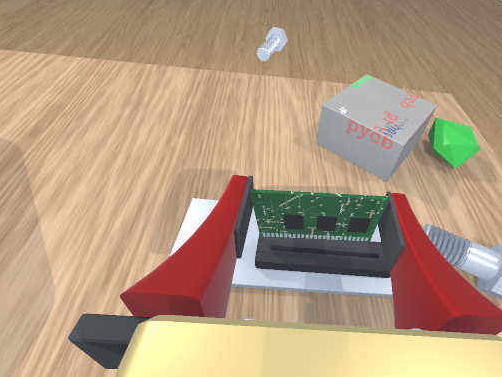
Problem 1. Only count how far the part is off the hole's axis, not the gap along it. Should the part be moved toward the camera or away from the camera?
toward the camera
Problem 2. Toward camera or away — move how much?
2 mm toward the camera.
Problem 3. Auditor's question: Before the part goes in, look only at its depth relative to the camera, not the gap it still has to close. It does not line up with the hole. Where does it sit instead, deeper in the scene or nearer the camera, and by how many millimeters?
Deeper in the scene, 2 mm
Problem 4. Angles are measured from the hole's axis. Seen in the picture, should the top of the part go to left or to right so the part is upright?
right
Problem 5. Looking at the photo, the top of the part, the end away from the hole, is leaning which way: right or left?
left
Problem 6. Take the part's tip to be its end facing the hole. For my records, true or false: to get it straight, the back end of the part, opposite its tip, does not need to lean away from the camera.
False
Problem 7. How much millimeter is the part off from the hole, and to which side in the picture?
7 mm to the left
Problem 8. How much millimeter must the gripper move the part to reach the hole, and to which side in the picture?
7 mm to the right
